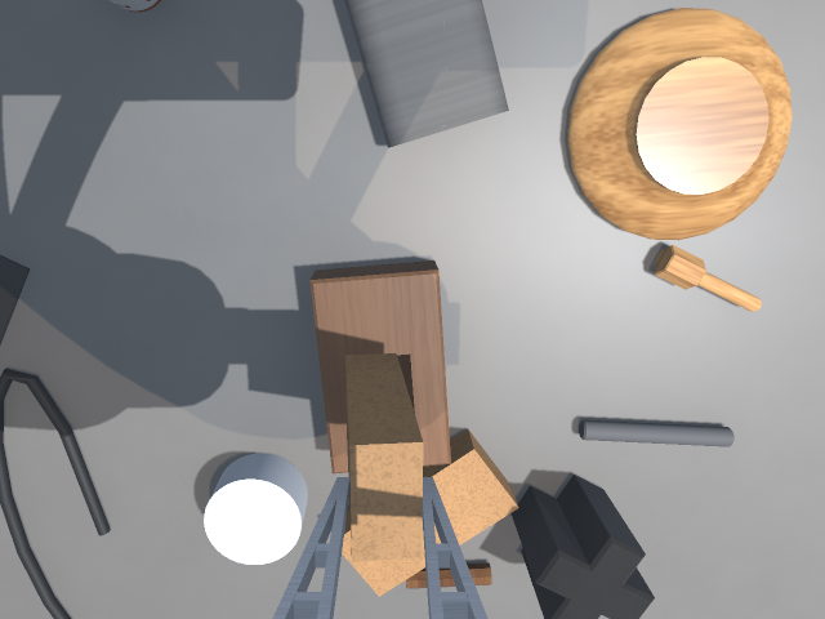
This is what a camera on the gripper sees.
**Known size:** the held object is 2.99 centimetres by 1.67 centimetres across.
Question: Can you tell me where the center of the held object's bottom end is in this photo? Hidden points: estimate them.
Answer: [371, 396]
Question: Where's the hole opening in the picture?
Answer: [389, 396]
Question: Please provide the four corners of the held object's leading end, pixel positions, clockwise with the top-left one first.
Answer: [345, 354], [396, 353], [396, 437], [347, 439]
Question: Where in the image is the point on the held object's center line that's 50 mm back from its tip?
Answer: [382, 471]
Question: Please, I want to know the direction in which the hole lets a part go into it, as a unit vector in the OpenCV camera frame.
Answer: [-0.02, -0.24, 0.97]
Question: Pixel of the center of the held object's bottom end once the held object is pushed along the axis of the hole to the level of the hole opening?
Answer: [371, 385]
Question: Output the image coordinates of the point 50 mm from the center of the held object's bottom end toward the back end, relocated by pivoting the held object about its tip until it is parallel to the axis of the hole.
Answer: [367, 474]
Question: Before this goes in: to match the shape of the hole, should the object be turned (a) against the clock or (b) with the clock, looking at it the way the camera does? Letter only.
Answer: a
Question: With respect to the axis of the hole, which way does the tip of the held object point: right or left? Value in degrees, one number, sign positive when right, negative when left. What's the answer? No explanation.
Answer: -4
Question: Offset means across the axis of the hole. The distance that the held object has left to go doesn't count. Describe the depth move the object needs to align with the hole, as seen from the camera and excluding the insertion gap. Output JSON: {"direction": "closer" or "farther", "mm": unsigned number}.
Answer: {"direction": "farther", "mm": 4.1}
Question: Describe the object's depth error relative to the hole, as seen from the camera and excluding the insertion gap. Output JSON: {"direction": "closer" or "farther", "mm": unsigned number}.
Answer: {"direction": "closer", "mm": 4.1}
